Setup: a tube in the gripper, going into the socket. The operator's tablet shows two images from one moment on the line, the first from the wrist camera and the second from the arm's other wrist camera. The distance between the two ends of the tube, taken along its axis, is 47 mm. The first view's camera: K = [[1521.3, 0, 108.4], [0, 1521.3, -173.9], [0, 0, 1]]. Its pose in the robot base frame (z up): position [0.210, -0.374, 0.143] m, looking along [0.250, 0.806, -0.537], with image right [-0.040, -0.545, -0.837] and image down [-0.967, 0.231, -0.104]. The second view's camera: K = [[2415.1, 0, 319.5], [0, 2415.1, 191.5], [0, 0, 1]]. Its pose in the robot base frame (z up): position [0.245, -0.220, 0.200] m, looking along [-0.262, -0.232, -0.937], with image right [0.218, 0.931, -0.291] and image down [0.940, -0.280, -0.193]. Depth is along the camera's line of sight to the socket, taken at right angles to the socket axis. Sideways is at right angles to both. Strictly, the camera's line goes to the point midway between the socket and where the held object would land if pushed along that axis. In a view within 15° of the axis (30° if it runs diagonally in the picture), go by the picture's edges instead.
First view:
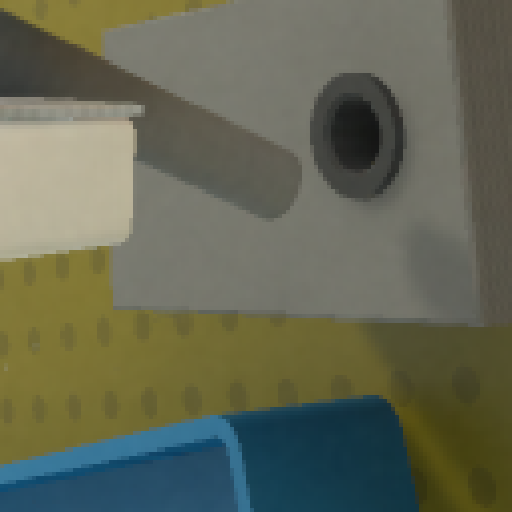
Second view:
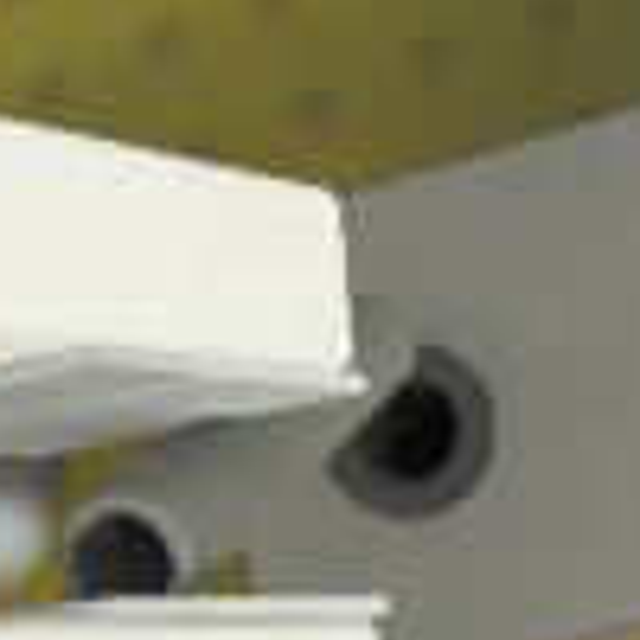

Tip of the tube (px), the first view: (276, 184)
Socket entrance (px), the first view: (351, 134)
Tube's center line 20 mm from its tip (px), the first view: (119, 110)
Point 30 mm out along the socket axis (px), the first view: (98, 136)
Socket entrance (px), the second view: (404, 428)
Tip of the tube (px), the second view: (365, 344)
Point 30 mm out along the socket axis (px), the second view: (270, 376)
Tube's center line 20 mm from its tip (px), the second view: (281, 420)
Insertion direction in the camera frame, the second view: [0.29, 0.19, 0.94]
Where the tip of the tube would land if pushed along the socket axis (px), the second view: (401, 362)
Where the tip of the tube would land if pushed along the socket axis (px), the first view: (348, 182)
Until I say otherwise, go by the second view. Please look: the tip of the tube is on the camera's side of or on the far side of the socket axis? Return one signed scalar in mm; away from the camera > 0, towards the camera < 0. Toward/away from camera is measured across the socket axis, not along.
2.1
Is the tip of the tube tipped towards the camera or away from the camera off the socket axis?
Away
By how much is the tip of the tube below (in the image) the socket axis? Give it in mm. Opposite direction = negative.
-4.2
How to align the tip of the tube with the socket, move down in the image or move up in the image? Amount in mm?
Down, 4.2 mm
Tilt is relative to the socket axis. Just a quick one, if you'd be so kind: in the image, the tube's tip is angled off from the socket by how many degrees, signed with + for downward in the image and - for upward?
-18°
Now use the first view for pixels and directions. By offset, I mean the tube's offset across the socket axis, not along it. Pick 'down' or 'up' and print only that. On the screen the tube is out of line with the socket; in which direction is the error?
down
